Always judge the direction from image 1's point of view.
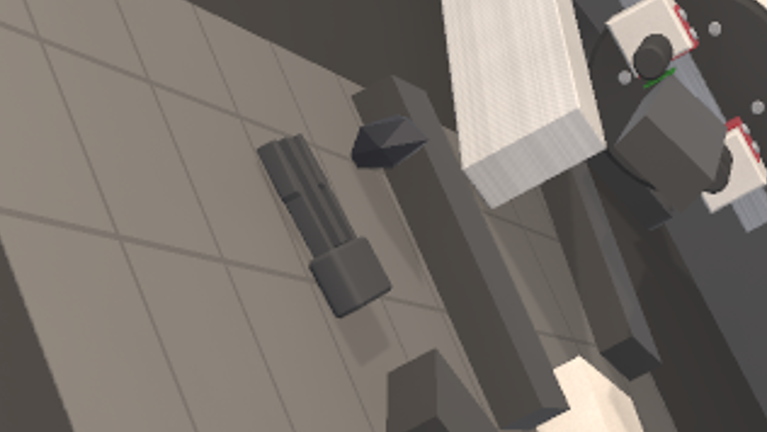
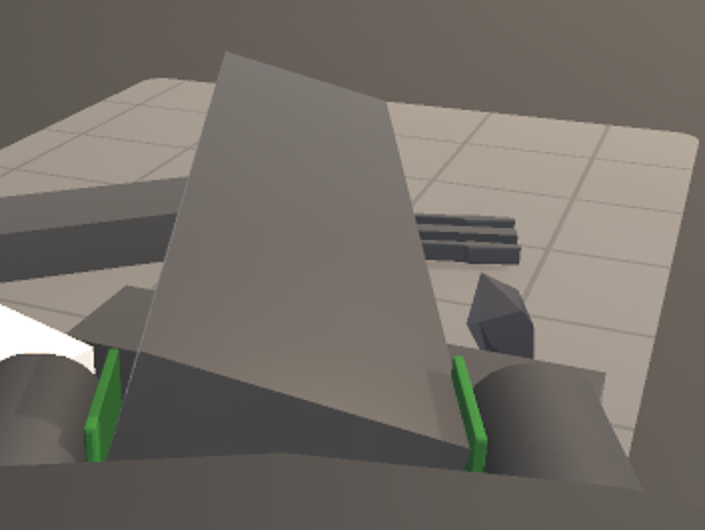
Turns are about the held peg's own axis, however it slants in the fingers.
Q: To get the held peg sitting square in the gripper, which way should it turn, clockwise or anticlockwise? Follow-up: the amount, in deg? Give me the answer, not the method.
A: clockwise, 17°

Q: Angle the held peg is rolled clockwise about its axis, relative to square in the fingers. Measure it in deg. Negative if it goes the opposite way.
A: -17
